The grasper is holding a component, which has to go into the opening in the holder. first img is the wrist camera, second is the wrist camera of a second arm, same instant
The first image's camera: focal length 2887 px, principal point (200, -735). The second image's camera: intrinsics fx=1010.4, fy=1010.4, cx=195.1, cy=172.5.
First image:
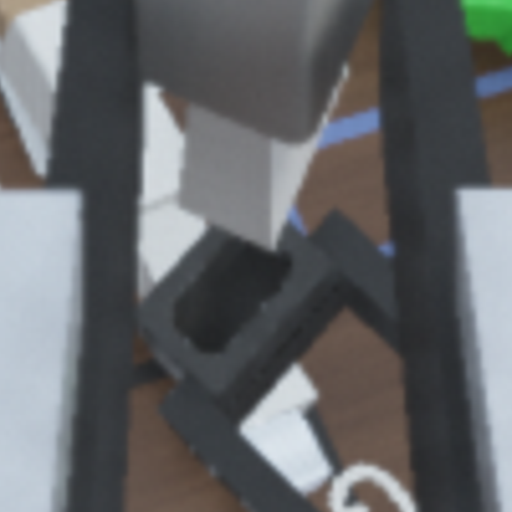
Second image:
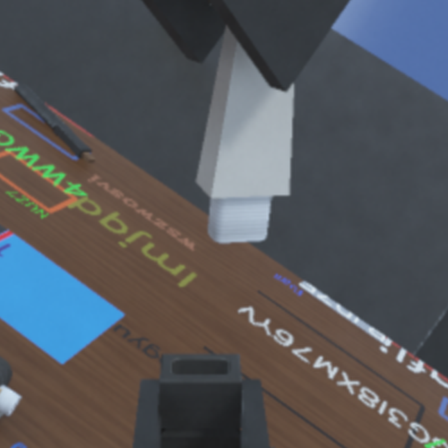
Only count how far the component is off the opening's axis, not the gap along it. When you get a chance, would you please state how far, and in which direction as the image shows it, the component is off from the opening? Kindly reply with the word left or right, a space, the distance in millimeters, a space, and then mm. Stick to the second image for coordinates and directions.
right 5.6 mm
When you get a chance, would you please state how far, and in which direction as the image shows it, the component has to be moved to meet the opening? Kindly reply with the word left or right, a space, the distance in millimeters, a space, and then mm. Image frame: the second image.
left 5.6 mm
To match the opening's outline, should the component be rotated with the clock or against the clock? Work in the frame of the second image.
with
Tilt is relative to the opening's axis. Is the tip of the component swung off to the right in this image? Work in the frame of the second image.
No.
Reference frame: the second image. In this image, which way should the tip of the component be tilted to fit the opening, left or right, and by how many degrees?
Right, 5 degrees
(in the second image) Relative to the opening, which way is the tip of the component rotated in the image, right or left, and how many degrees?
Left, 5 degrees
